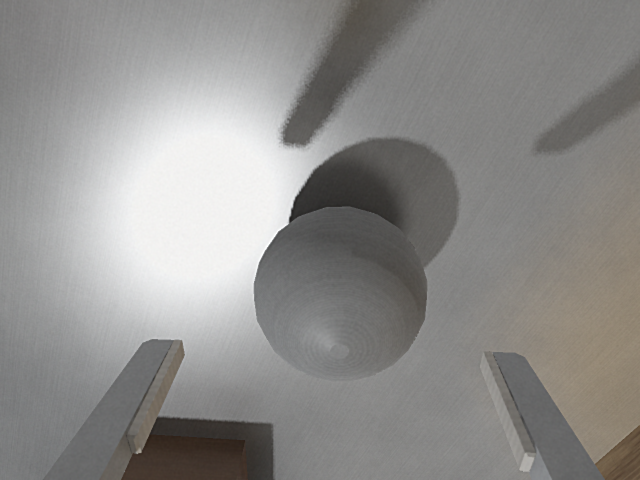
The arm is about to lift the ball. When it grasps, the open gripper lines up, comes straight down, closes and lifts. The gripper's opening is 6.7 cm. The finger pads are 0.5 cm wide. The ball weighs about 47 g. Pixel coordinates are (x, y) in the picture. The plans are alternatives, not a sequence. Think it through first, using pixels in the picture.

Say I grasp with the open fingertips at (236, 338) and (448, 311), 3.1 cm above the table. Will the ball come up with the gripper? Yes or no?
Way in: clear.
The fingers overlap it by 2.1 cm from their tips.
Width at the pads: 4.9 cm
Once gripped, the pads press on it about 15° from head-on.
Weight: about 47 g
Center of mass: (339, 291), 0.9 cm horizontally from the middle of where it's gripped
The pads can hold that.
Answer: Yes

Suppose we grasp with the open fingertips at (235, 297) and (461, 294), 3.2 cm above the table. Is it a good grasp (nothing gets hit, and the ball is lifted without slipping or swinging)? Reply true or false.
Way in: clear.
The fingers overlap it by 2.1 cm from their tips.
Width at the pads: 5.0 cm
Once gripped, the pads press on it about 10° from head-on.
Weight: about 47 g
Center of mass: (339, 291), 0.3 cm horizontally from the middle of where it's gripped
The pads can hold that.
Answer: true

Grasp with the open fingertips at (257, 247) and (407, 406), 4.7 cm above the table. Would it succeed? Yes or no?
Way in: clear.
The fingers overlap it by 0.6 cm from their tips.
They meet a corner or a slope.
That's too steep for friction to hold.
Answer: No

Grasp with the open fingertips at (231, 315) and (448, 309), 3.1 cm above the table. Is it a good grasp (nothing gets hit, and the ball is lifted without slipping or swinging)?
Way in: clear.
The fingers overlap it by 2.2 cm from their tips.
Width at the pads: 5.1 cm
Once gripped, the pads press on it about 10° from head-on.
Weight: about 47 g
Center of mass: (339, 291), 0.5 cm horizontally from the middle of where it's gripped
The pads can hold that.
Answer: Yes.

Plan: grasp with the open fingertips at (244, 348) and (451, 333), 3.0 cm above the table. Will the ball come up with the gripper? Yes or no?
Way in: clear.
The fingers overlap it by 1.9 cm from their tips.
They meet a corner or a slope.
That's too steep for friction to hold.
Answer: No

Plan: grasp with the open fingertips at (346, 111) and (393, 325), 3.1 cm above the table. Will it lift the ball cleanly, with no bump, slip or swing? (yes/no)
Way in: a finger hits the ball at (392, 361).
Answer: no

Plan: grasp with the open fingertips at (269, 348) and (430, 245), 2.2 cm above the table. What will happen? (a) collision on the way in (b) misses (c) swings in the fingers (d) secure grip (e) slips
Way in: clear.
The fingers overlap it by 3.1 cm from their tips.
Width at the pads: 5.2 cm
Once gripped, the pads press on it about 10° from head-on.
Weight: about 47 g
Center of mass: (339, 291), 0.6 cm horizontally from the middle of where it's gripped
The pads can hold that.
Answer: d
